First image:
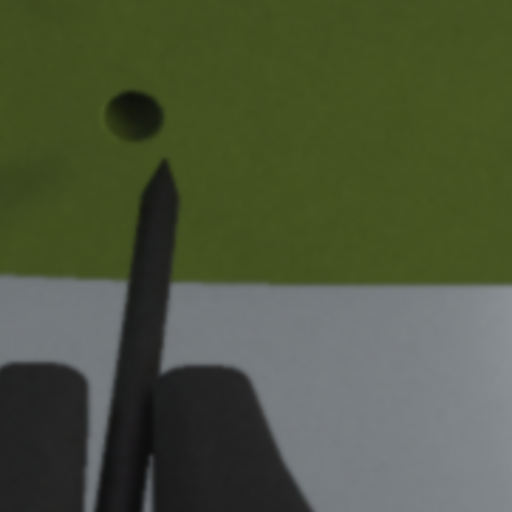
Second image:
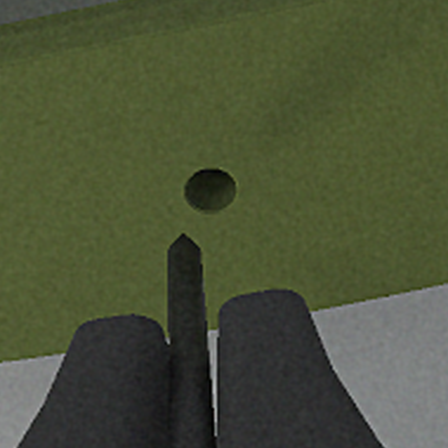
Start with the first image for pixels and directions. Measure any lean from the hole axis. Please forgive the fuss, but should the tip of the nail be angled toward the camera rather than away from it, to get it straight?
No

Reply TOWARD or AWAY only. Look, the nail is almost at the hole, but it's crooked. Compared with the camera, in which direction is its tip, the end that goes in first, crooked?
TOWARD

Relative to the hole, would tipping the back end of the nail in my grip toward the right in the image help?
Yes

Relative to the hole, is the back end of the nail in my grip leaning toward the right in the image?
No

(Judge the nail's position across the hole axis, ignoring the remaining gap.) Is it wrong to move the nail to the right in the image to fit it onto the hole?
Yes
